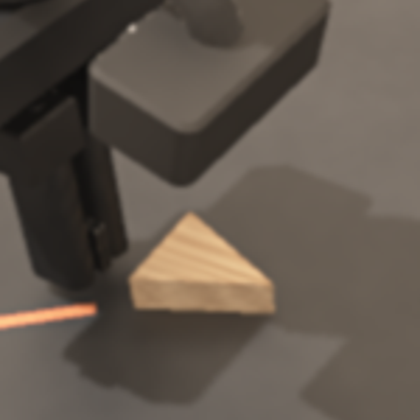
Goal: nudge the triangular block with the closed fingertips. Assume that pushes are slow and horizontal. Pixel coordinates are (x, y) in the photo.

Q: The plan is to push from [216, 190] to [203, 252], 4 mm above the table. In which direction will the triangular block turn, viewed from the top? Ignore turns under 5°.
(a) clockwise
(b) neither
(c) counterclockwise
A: c
